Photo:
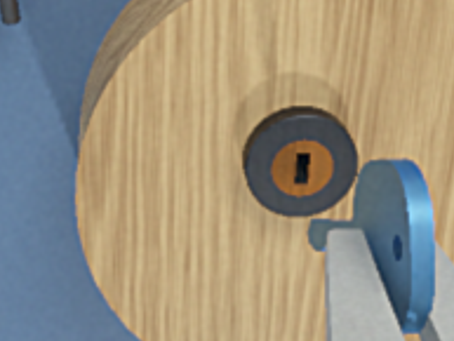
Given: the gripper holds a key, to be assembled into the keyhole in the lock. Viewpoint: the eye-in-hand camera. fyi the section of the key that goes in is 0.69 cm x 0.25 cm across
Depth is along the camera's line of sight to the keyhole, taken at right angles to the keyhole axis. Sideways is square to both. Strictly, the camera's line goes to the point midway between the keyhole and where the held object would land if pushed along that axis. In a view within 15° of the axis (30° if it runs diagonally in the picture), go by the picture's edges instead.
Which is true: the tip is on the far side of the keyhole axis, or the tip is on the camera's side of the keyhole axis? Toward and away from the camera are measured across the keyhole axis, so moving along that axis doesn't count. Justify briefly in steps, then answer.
Tip at (313, 236), keyhole at (302, 168)
Gap along the axis ≈ 13.7 mm
Pushed straight in, it lands at (301, 204)
Its miss has a component of 33.3 px away from the camera
Scale that way ≈ 4.18 px/mm
Offset = 33.3 / 4.18 = 8.0 mm
Answer: Far side

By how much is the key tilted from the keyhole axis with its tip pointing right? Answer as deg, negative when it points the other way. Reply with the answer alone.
-14

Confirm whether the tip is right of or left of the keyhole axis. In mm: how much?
2.9 mm left

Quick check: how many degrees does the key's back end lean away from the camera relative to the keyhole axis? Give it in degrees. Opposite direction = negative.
-24

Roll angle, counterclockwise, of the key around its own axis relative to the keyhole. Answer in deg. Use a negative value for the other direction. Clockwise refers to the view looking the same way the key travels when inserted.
0
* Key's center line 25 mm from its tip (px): (351, 240)
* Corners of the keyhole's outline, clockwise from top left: (296, 152), (310, 152), (308, 184), (293, 184)
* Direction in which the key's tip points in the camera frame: [-0.08, 0.05, 1.00]
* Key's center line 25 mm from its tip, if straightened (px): (340, 304)
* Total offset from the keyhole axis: 8.5 mm
